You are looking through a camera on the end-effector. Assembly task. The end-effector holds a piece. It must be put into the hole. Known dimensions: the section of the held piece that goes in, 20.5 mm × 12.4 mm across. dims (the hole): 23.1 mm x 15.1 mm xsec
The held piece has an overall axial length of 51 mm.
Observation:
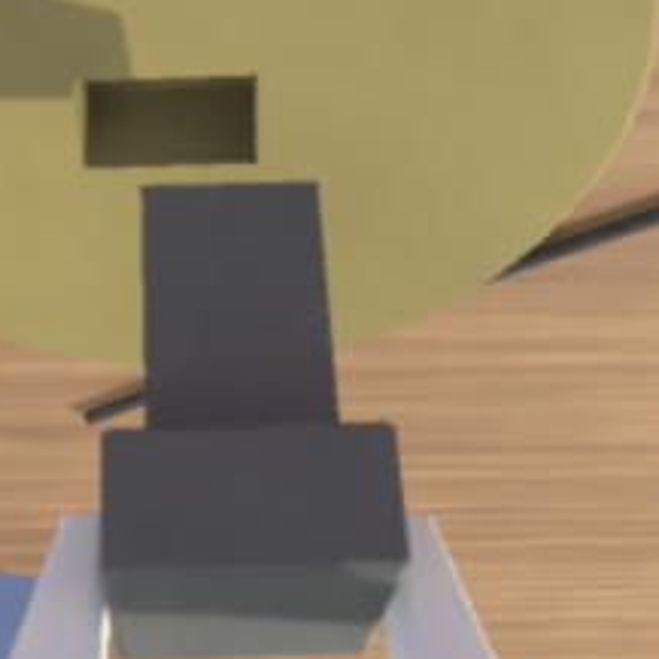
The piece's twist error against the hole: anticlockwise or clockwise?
The twist error is clockwise.
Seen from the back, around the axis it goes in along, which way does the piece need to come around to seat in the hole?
Counterclockwise
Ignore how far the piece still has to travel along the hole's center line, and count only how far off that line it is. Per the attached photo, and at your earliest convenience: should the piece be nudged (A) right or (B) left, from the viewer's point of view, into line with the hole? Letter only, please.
B
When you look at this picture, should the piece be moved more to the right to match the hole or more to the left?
left
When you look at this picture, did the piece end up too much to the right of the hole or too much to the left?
right
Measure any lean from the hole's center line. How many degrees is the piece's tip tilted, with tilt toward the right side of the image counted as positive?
-2°
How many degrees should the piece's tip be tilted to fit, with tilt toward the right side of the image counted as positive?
2°
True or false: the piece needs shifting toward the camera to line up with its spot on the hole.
False
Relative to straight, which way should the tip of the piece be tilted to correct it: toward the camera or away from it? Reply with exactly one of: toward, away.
away
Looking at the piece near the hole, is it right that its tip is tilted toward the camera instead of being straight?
Yes
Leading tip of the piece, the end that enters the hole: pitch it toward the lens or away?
Away
